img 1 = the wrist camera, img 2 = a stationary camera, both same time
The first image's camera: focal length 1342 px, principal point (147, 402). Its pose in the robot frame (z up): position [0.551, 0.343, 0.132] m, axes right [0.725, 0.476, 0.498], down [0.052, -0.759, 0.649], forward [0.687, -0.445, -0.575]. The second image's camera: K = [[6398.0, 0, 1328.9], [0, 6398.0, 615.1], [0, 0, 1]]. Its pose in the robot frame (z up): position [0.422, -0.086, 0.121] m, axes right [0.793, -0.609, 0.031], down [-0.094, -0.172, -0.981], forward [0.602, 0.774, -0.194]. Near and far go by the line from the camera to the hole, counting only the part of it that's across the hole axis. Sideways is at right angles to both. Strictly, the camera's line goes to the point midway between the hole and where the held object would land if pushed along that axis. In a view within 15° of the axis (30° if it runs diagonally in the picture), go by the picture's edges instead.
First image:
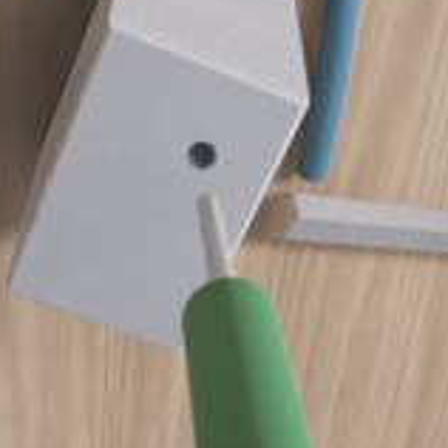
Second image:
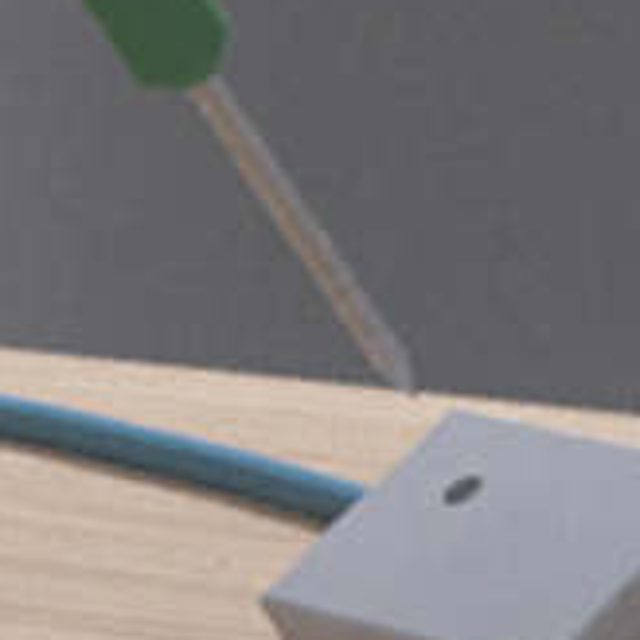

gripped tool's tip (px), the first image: (205, 193)
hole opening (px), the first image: (201, 155)
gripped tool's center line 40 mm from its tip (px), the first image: (239, 377)
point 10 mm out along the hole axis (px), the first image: (200, 198)
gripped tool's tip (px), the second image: (416, 398)
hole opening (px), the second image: (462, 490)
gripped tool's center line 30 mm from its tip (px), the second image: (185, 56)
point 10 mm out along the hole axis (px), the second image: (397, 383)
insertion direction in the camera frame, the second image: [0.38, 0.73, 0.56]
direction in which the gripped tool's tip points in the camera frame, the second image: [0.46, 0.76, 0.46]
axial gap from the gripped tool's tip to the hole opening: 8.2 mm
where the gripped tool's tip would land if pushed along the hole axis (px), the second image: (469, 485)
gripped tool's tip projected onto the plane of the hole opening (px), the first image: (205, 159)

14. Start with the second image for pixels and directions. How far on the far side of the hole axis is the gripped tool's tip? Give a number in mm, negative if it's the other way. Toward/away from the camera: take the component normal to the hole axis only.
0.1

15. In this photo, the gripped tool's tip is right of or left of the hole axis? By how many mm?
right, 0.6 mm

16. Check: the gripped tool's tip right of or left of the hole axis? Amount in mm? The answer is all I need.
right, 0.6 mm

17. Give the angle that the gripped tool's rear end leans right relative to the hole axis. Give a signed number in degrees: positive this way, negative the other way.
-2

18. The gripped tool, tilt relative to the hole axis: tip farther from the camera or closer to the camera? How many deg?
closer, 7°

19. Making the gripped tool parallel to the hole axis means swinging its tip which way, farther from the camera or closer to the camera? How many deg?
farther, 7°
